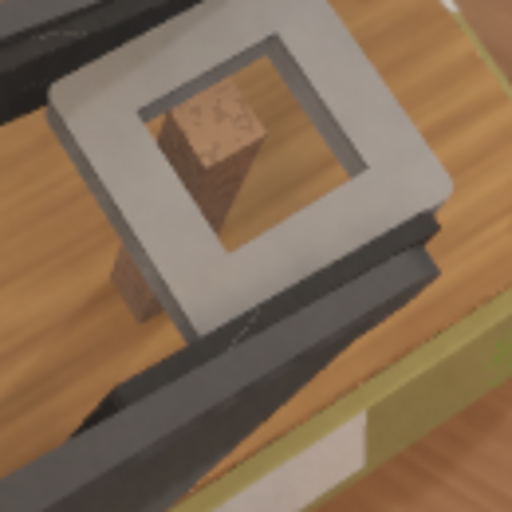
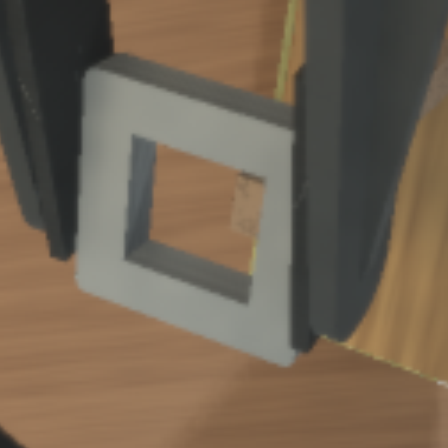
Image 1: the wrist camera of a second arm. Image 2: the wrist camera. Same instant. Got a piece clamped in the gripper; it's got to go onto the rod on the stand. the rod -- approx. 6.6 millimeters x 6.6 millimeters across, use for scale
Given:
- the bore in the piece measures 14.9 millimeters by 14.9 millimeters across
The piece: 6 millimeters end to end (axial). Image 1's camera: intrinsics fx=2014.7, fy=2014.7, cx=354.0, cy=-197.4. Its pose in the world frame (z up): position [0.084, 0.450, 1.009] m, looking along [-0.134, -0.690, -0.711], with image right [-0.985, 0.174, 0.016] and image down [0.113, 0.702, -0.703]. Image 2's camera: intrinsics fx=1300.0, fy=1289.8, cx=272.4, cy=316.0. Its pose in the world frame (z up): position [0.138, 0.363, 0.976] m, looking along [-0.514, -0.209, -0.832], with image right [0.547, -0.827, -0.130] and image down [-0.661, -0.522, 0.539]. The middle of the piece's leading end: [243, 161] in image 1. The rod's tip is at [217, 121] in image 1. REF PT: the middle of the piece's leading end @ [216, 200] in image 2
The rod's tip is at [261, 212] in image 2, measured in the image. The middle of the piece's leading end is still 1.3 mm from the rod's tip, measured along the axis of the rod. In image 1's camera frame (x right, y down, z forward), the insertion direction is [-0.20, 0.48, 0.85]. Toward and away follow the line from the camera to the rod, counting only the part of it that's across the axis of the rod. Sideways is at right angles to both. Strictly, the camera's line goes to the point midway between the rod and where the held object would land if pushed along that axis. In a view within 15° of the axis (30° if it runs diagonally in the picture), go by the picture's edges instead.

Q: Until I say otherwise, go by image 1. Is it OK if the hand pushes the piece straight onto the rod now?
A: No. Shift the piece 3.6 mm left and 3.0 mm to the far side. Then slide it straight on.
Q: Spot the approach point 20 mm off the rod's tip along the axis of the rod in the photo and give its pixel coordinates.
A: [252, 37]
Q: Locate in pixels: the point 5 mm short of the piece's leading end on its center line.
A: [252, 141]
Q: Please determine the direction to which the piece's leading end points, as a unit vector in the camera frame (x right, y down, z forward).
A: [-0.20, 0.49, 0.85]
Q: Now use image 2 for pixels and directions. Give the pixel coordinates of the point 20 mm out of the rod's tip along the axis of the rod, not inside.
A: [165, 296]
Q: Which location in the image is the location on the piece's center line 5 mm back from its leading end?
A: [193, 219]
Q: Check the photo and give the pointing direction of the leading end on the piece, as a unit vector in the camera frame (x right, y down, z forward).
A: [0.43, -0.46, 0.78]
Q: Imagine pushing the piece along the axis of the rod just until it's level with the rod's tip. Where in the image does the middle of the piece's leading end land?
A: [222, 195]
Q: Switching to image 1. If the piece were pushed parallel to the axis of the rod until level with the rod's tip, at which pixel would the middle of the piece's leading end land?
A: [241, 165]
